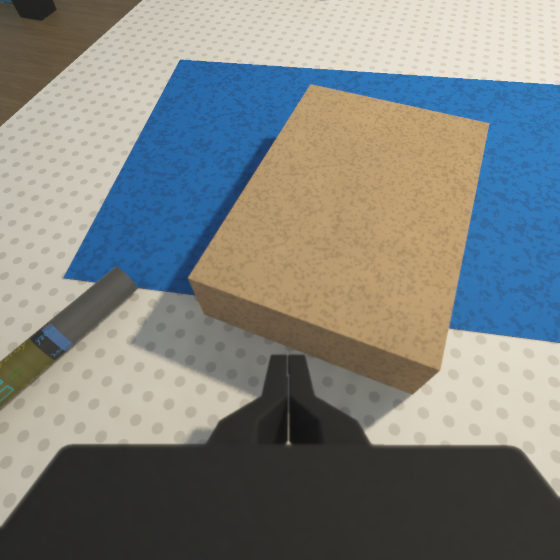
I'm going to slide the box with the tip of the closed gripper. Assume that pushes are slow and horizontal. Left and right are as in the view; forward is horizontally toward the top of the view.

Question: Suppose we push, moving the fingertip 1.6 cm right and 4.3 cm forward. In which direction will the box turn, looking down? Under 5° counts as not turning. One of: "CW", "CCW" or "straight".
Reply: straight
